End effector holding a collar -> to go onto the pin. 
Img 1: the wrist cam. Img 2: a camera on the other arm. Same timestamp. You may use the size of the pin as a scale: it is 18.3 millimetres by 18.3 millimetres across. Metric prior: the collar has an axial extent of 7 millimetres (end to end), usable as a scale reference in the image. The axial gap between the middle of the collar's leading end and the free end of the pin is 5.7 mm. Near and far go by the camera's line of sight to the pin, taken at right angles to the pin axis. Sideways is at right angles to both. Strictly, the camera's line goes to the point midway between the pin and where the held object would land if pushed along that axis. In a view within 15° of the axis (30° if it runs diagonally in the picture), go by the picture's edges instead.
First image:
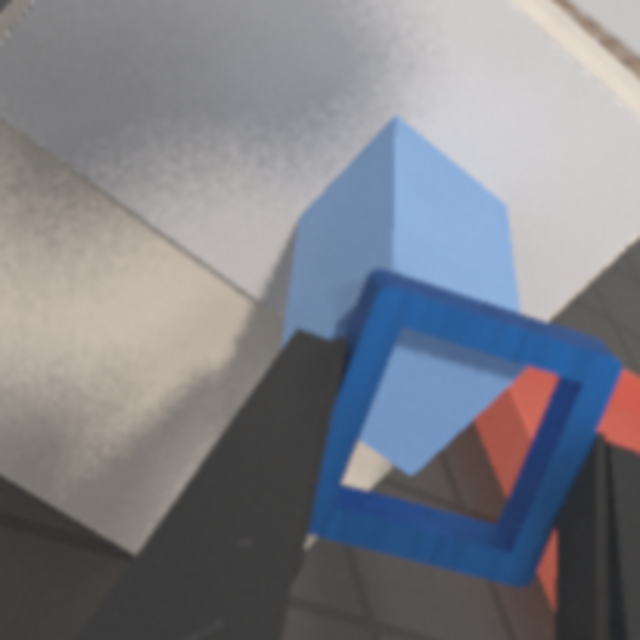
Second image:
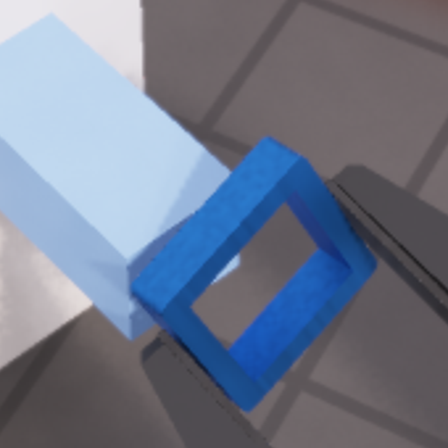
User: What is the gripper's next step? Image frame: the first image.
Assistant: Tilt the collar's back end 10° left and 12° away from the camera, pivoting on its leading end. Turn it 19° clockwise, as seen from its back end. Shift the collar 4.3 mm left and 1.6 mm toward the camera. Then push it straight on.
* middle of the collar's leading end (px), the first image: (445, 419)
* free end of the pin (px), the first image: (402, 376)
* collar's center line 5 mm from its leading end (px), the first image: (455, 438)
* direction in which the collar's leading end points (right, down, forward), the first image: [-0.26, -0.33, 0.91]
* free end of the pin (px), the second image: (184, 262)
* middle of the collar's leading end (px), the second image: (240, 264)
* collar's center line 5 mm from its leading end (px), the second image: (265, 282)
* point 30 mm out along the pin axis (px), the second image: (350, 419)
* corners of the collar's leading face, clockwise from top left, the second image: (267, 131), (345, 242), (214, 389), (124, 287)
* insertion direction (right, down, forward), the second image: [-0.63, -0.58, 0.52]
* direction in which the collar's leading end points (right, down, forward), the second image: [-0.59, -0.39, 0.71]
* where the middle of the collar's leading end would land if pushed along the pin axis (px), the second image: (210, 236)
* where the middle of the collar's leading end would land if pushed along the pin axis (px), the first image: (444, 388)

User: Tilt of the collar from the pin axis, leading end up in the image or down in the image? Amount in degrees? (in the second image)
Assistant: down, 6°

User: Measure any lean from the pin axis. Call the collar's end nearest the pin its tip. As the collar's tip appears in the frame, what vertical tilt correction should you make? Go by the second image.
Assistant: Tip tilted up
